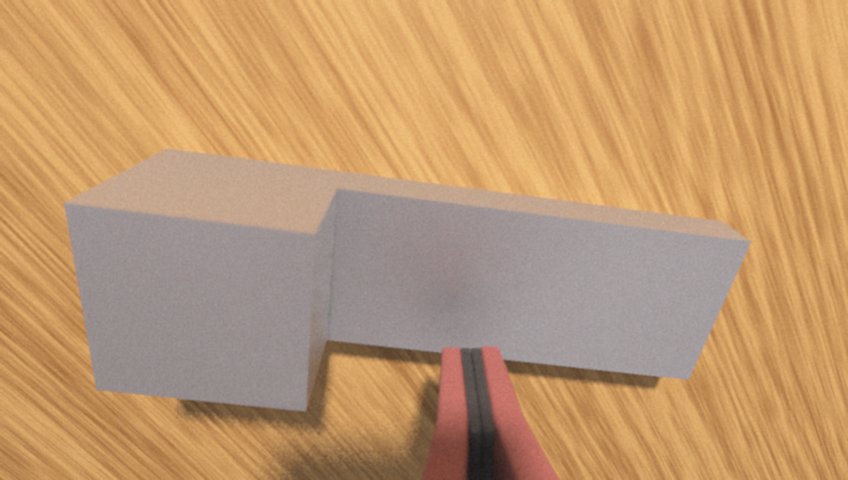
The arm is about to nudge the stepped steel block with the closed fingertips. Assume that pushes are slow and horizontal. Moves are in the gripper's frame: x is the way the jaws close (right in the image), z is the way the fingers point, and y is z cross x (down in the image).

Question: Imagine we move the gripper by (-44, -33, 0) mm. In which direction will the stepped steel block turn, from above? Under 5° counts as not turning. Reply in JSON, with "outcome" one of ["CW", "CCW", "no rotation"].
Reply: {"outcome": "no rotation"}

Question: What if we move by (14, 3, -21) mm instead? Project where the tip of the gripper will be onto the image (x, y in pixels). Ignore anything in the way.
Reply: (543, 459)

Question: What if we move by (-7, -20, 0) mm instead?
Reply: (442, 319)

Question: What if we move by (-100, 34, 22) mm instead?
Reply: (154, 429)

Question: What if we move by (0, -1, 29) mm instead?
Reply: (460, 318)

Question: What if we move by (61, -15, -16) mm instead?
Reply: (761, 371)
